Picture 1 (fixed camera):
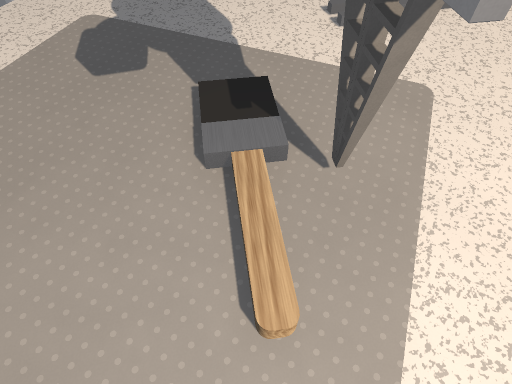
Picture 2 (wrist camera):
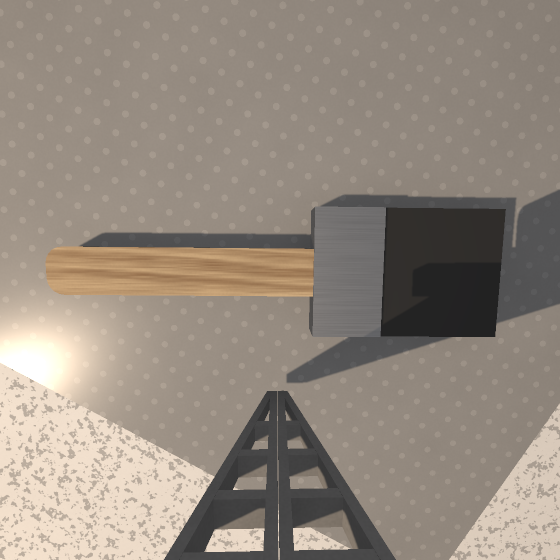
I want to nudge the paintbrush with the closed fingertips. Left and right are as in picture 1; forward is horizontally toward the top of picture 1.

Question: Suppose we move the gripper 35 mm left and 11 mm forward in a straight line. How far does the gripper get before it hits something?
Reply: About 27 mm
